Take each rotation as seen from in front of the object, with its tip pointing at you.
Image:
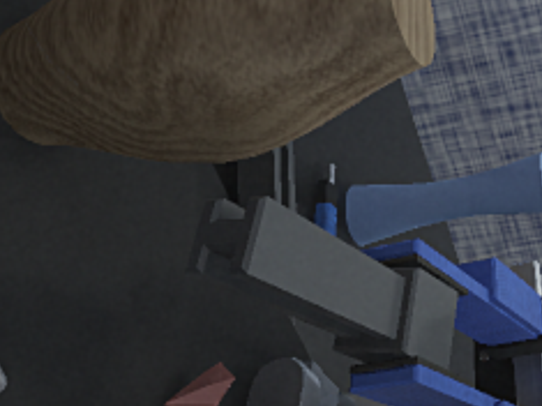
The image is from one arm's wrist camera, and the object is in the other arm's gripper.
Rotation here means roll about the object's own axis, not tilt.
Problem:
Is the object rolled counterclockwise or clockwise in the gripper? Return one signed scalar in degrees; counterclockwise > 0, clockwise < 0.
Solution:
-10
